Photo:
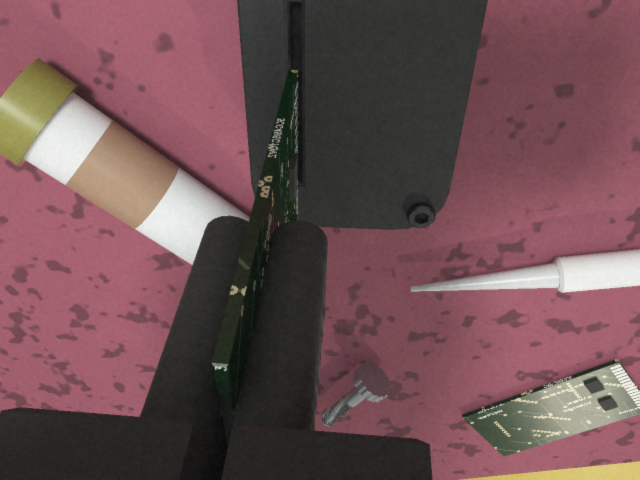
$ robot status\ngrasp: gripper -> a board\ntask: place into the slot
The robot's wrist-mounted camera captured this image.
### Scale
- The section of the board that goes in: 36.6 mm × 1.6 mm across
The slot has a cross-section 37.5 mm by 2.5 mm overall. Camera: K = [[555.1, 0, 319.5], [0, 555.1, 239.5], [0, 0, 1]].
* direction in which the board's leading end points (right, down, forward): [0.07, -0.67, 0.74]
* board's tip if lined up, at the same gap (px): [294, 110]
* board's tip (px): [293, 155]
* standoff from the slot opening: 2.9 mm
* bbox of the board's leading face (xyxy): [288, 69, 298, 225]
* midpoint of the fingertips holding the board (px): [268, 272]
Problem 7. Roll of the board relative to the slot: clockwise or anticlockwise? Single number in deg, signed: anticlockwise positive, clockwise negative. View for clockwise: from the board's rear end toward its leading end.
-1
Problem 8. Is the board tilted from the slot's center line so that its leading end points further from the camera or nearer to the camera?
nearer
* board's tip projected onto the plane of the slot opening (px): [294, 148]
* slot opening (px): [295, 103]
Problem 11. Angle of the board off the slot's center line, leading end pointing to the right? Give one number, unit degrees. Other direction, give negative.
1
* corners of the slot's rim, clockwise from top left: [286, 2], [301, 2], [302, 184], [290, 184]
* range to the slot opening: 11.1 cm
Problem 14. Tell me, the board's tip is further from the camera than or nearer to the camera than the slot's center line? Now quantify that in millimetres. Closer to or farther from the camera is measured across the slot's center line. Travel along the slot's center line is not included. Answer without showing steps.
further, 9.9 mm
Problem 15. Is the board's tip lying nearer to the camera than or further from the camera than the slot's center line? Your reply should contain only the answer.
further
